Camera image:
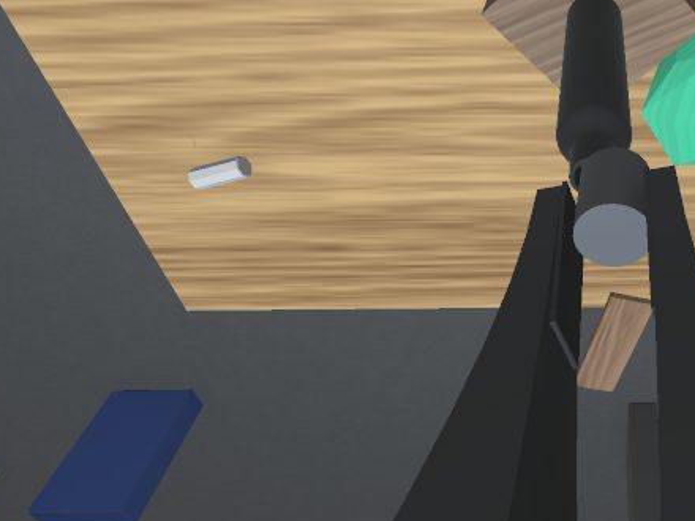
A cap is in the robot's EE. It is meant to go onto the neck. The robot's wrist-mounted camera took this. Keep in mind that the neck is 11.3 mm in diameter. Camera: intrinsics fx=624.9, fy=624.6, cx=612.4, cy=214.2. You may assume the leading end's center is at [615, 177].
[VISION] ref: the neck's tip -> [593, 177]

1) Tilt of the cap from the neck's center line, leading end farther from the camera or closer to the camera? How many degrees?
farther, 2 degrees
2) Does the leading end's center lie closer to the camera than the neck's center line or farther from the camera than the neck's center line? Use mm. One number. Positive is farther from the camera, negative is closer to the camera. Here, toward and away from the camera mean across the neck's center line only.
-2.1
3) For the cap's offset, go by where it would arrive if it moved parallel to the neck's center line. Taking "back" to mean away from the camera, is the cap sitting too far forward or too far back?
too far forward
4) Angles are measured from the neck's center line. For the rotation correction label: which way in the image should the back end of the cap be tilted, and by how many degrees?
Right, 3°
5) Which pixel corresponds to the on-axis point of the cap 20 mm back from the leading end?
[613, 233]
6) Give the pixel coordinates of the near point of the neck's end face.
[593, 156]
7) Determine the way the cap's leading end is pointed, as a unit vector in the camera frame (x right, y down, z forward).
[0.03, -0.60, 0.80]
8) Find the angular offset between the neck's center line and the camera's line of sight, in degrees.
35 degrees
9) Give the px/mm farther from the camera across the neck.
3.6
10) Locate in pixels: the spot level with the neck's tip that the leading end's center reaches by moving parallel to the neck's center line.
[615, 169]
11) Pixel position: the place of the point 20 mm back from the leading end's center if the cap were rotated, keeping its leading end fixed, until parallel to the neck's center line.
[618, 236]
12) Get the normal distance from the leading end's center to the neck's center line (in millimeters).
5.3 mm
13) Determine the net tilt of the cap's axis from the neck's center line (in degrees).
4 degrees
